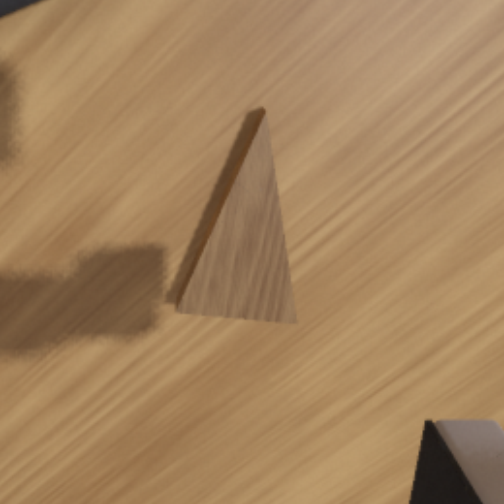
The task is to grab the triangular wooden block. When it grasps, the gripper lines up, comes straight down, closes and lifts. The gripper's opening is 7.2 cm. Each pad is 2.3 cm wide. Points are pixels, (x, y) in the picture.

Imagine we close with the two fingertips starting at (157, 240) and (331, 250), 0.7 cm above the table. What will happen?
It's held firmly, and lifts cleanly.
